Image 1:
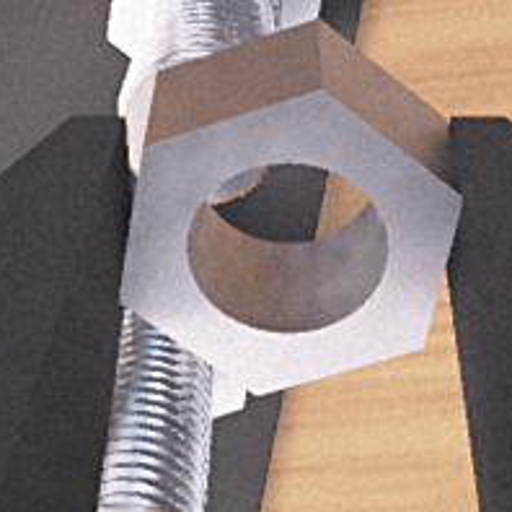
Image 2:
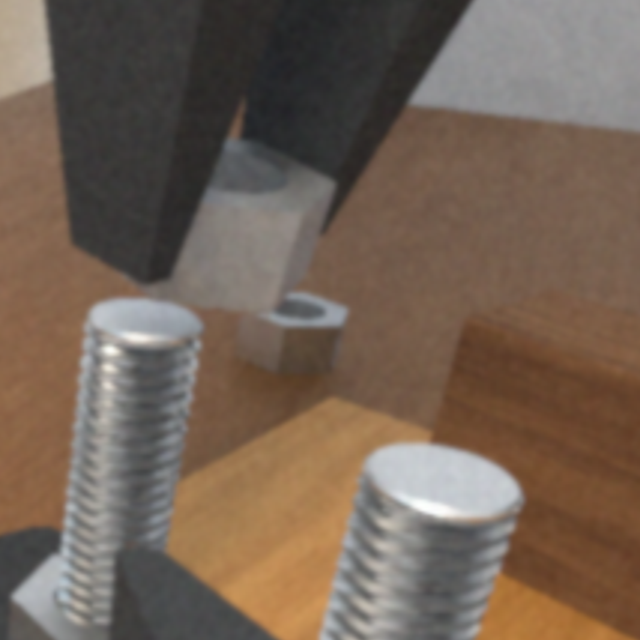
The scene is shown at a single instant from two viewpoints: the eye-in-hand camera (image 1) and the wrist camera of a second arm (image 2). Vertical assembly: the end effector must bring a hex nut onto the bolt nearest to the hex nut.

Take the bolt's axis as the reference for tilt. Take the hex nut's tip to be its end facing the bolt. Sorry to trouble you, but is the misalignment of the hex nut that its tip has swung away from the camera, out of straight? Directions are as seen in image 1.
No

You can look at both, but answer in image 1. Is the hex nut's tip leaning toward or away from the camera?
It's leaning toward the camera.

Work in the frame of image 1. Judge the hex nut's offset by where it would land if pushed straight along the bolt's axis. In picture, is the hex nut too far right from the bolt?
Yes

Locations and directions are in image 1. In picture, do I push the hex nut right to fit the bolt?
No

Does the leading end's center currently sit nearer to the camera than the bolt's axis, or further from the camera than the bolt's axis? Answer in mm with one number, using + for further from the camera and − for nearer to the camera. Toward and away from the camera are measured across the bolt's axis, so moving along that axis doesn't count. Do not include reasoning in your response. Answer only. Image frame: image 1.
0.9

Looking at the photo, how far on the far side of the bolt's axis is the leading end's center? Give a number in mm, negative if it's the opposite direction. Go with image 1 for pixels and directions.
0.9
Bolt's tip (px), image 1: (199, 130)
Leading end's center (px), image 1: (287, 166)
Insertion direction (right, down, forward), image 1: [0.01, -0.31, 0.95]
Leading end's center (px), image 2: (197, 266)
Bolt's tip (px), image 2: (144, 317)
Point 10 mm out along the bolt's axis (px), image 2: (152, 259)
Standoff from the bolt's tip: 7.4 mm
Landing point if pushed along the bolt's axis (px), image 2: (191, 308)
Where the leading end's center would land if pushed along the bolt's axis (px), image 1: (286, 142)

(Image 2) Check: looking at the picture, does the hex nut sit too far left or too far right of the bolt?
Too far right

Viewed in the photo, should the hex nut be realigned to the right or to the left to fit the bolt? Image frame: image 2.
Left
